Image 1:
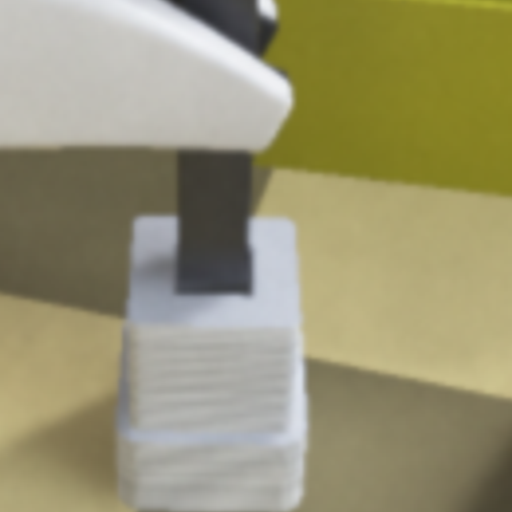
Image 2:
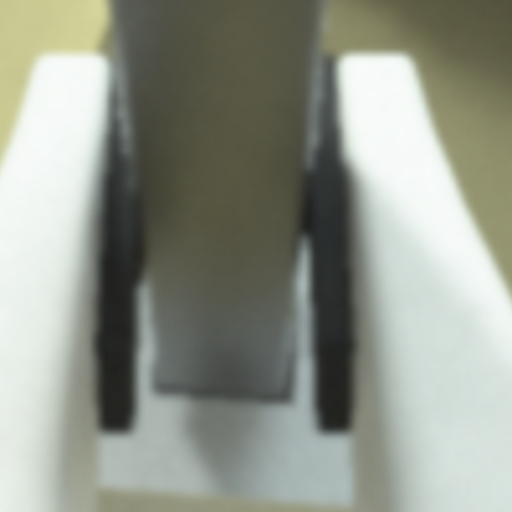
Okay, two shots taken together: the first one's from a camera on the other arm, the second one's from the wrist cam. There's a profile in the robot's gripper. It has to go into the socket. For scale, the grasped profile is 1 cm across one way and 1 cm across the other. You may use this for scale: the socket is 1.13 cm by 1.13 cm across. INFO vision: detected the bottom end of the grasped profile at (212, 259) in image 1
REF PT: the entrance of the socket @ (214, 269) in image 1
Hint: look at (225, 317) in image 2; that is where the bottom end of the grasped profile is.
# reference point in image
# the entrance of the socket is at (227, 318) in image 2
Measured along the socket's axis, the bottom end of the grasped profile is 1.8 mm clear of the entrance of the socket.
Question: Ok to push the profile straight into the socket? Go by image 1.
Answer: Yes. It's lined up and straight, so guide it straight in.
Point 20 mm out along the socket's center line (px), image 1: (217, 156)
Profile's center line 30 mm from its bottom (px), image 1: (216, 83)
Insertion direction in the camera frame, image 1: [-0.01, 0.80, 0.60]
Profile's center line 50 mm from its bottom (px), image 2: (224, 113)
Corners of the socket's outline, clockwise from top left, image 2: (162, 235), (301, 245), (296, 406), (149, 394)
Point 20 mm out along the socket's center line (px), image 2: (227, 251)
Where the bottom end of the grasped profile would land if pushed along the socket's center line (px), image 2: (225, 323)
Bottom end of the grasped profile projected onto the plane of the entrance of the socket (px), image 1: (211, 268)
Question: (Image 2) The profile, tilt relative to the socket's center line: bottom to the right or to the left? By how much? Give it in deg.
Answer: 0.0°
